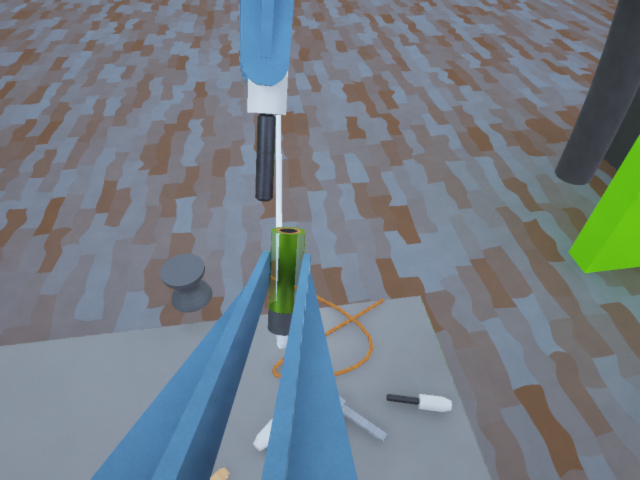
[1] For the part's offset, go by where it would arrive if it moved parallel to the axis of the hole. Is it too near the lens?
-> Yes
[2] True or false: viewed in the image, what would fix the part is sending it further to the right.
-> True
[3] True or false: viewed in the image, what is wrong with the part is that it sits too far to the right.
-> False
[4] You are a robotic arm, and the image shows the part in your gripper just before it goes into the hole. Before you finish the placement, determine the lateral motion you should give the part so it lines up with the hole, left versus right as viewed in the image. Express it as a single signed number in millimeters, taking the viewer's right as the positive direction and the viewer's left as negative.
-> +9 mm
